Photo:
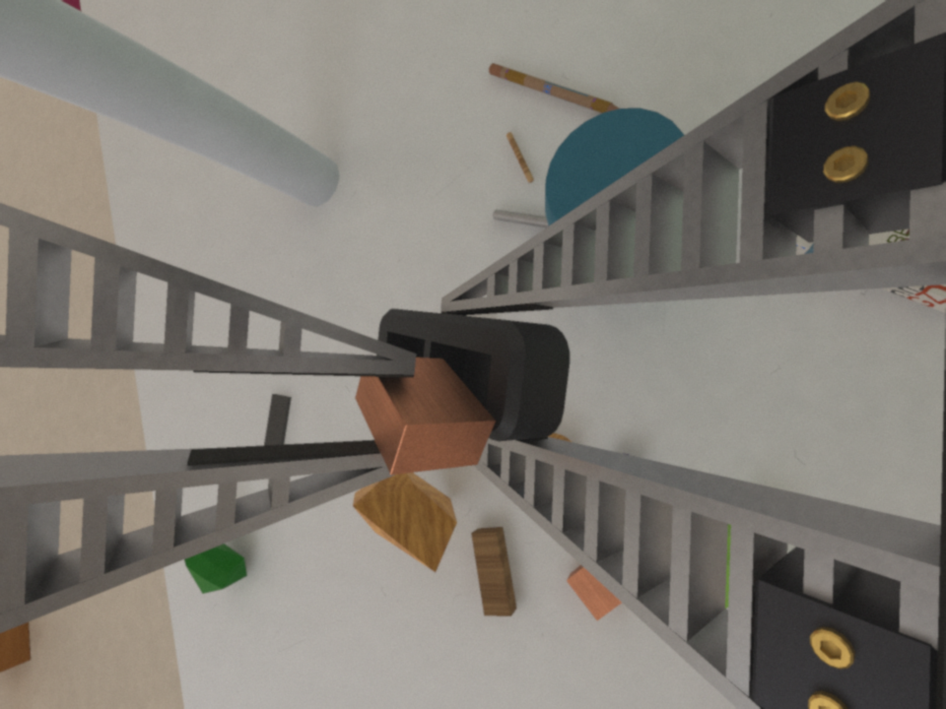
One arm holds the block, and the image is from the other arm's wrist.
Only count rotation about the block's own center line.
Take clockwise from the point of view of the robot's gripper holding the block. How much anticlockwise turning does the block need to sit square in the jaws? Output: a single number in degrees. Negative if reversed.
21.7
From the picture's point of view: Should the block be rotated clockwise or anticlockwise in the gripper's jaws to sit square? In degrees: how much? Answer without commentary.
anticlockwise, 21.7°
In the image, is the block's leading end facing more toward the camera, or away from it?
away
